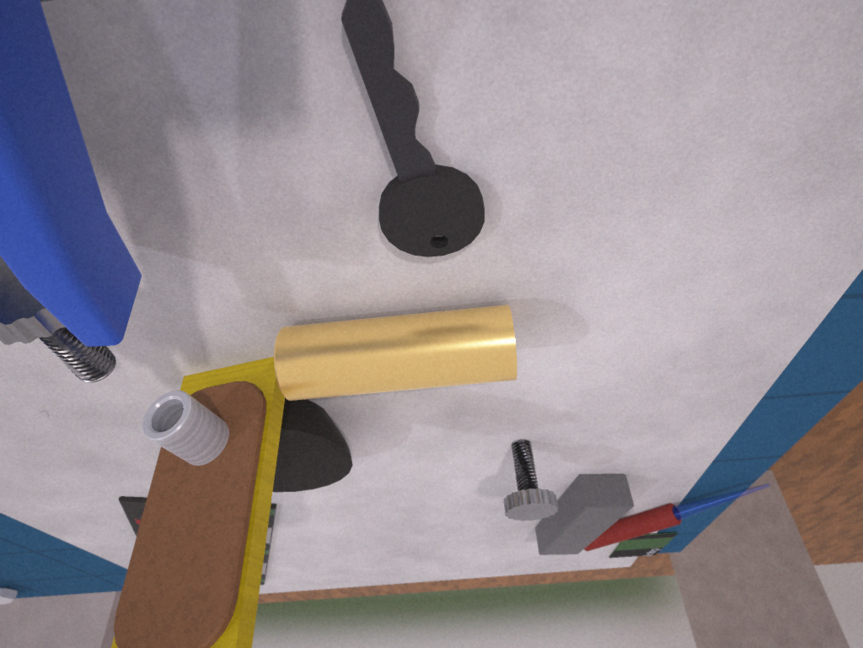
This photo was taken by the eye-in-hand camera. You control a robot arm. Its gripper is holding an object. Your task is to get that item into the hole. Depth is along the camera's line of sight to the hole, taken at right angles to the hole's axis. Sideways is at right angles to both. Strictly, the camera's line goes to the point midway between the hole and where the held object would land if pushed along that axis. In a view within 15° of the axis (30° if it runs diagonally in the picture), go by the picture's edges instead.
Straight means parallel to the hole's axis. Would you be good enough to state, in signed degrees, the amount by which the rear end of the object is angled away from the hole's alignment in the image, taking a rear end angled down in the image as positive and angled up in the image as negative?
-10°
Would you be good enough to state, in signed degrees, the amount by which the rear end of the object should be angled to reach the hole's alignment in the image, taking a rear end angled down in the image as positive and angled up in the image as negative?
+10°
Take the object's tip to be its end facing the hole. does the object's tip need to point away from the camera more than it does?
no
